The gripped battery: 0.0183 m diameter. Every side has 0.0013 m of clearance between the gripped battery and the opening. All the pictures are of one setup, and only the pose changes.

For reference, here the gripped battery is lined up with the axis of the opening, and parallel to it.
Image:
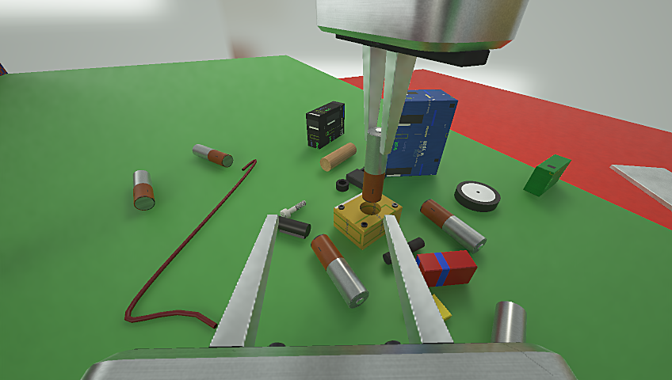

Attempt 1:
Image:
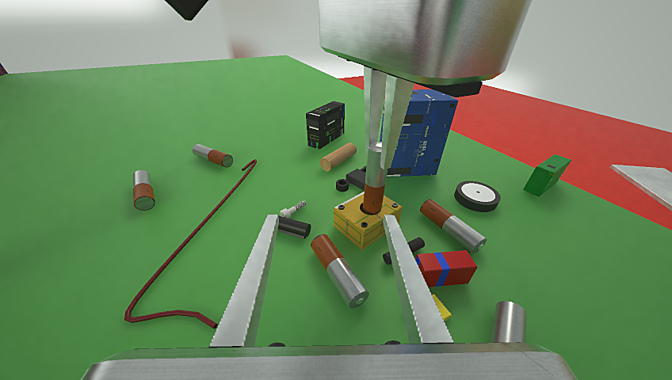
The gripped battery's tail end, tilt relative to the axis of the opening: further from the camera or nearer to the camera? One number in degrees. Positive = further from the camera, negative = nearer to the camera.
-0.4

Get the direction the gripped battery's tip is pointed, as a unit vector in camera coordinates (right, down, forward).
[0.00, 0.79, 0.61]

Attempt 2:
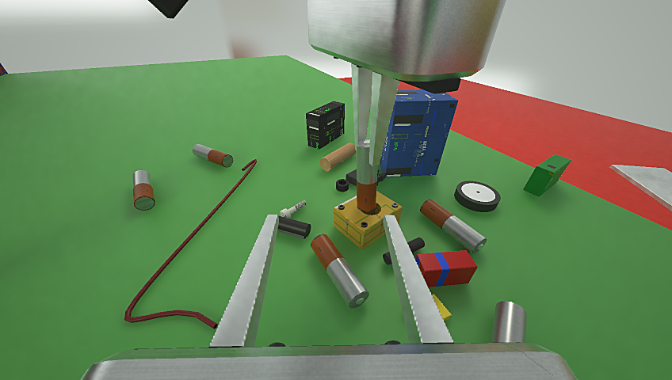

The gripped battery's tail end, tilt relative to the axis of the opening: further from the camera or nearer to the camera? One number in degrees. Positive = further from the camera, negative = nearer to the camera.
2.5

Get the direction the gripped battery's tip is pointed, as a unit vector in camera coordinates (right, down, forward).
[0.05, 0.83, 0.56]

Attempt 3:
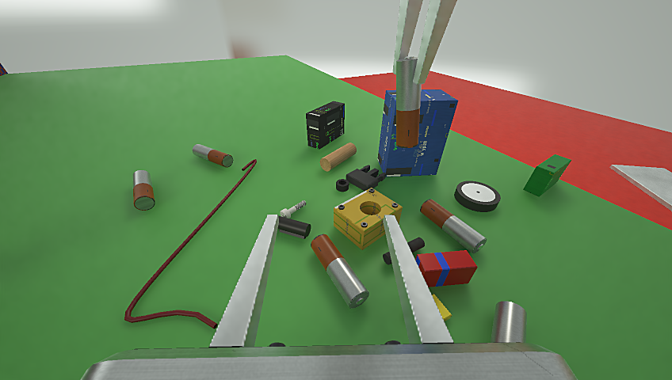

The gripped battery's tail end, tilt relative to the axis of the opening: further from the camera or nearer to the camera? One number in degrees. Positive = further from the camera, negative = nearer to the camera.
3.6

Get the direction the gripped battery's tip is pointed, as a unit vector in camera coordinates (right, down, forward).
[0.12, 0.84, 0.52]

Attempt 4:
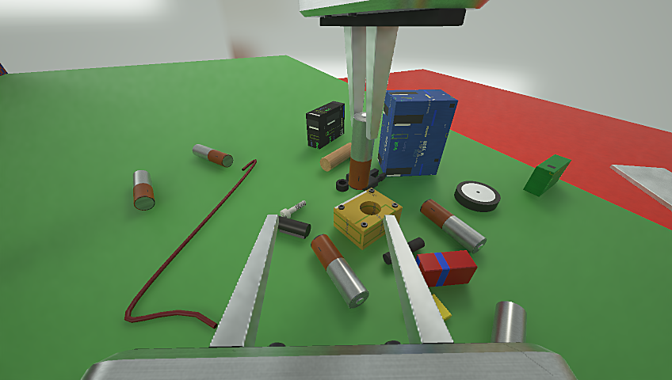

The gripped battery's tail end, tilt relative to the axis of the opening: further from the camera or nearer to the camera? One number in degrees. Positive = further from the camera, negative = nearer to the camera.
-2.9

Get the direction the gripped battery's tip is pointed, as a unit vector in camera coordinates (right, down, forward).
[-0.03, 0.76, 0.65]

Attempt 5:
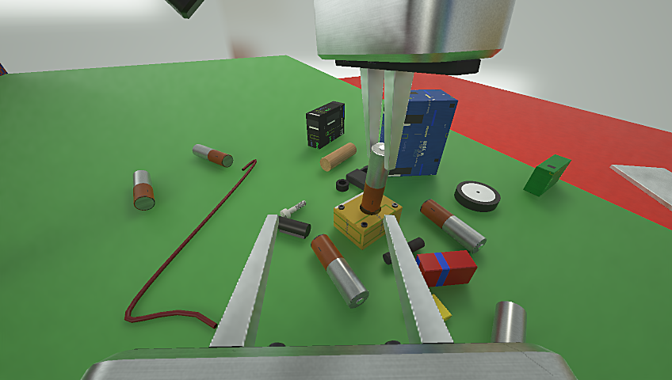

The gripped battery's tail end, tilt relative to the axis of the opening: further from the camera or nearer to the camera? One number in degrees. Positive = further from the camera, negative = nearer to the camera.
-6.0

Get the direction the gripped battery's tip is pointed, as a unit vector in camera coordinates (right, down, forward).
[-0.06, 0.72, 0.69]
